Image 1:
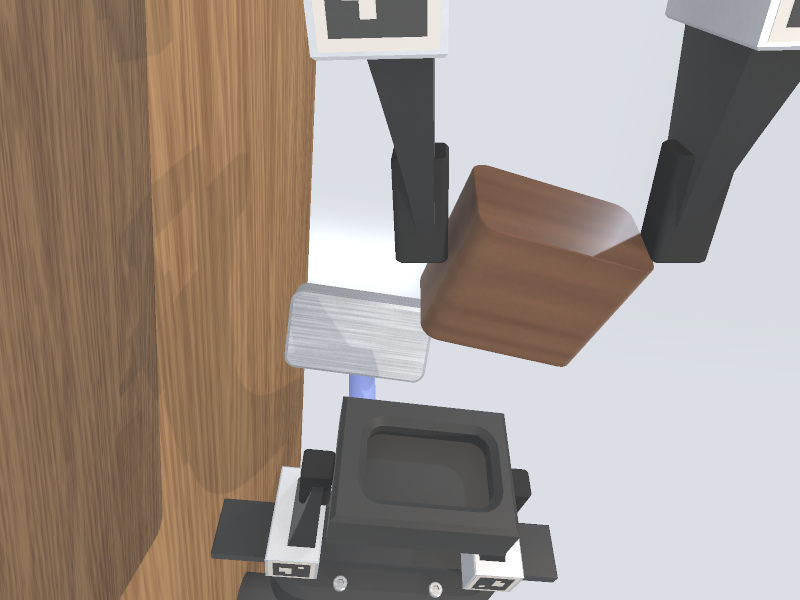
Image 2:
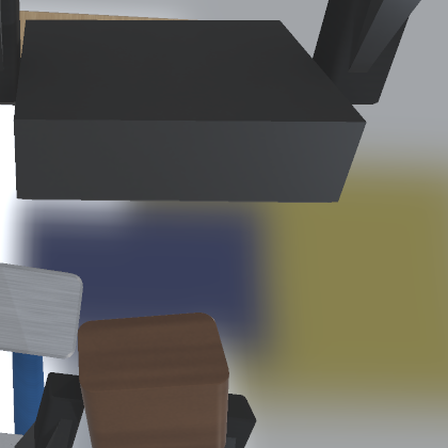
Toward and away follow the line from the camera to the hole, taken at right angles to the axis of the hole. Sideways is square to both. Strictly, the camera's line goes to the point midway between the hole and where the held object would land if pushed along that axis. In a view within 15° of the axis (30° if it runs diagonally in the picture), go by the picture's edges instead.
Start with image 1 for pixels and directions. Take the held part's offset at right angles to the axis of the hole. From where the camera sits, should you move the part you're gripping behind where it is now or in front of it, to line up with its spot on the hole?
In front
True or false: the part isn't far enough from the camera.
False
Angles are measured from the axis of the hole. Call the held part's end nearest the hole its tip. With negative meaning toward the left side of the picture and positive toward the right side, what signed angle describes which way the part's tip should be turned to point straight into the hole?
+8°
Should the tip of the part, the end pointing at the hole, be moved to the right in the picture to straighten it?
Yes
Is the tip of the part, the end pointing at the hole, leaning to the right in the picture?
No
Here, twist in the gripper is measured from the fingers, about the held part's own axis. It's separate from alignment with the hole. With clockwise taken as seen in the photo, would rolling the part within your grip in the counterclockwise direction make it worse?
Yes
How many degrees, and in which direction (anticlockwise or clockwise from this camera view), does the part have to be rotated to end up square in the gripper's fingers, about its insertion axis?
2°, clockwise
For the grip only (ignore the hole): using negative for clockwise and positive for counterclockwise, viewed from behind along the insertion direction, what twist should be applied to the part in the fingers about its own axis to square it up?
-2°
